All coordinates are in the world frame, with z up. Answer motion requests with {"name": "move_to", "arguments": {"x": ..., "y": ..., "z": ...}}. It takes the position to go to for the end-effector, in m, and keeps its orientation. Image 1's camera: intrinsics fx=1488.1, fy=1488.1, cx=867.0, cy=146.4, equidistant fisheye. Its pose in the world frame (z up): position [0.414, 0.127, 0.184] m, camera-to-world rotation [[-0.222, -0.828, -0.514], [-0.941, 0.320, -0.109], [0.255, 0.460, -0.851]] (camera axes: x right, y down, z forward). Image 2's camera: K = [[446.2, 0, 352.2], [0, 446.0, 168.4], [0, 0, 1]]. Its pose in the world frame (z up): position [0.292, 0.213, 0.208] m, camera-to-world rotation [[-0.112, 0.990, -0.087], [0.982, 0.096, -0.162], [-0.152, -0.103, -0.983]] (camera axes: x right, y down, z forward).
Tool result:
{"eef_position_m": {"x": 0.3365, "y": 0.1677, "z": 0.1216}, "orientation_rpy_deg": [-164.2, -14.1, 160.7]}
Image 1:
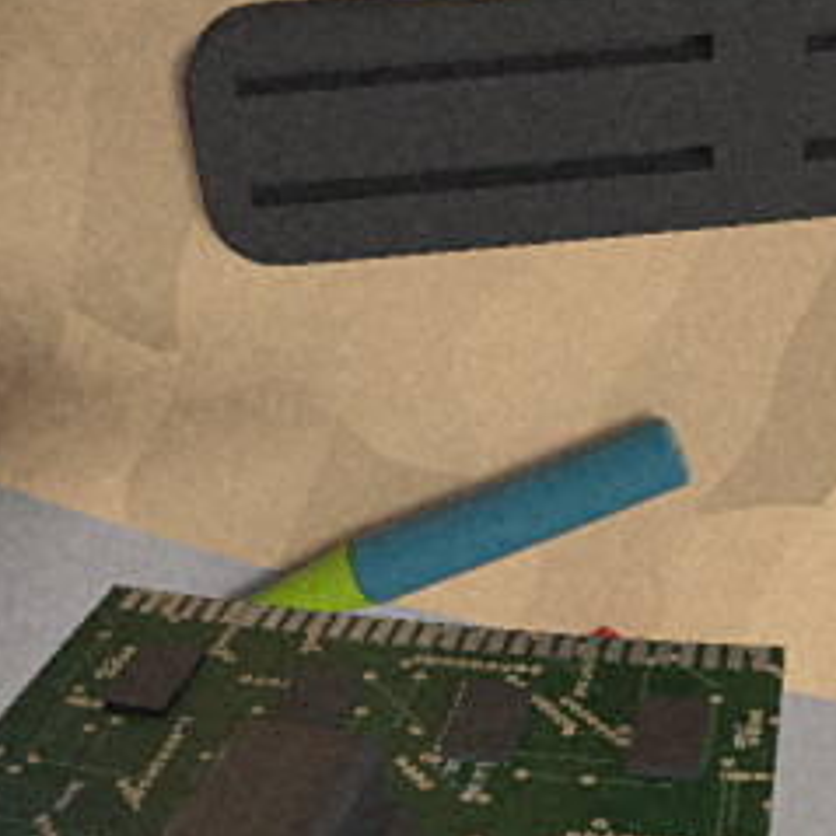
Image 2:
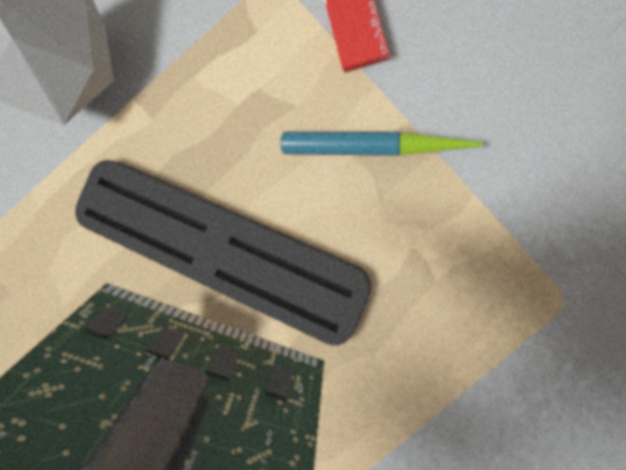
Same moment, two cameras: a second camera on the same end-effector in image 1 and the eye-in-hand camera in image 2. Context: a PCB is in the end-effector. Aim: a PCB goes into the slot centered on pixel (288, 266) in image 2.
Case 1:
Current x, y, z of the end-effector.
{"x": 0.3365, "y": 0.1677, "z": 0.1216}
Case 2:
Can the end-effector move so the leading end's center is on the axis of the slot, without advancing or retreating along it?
{"name": "move_to", "arguments": {"x": 0.3316, "y": 0.1610, "z": 0.1216}}
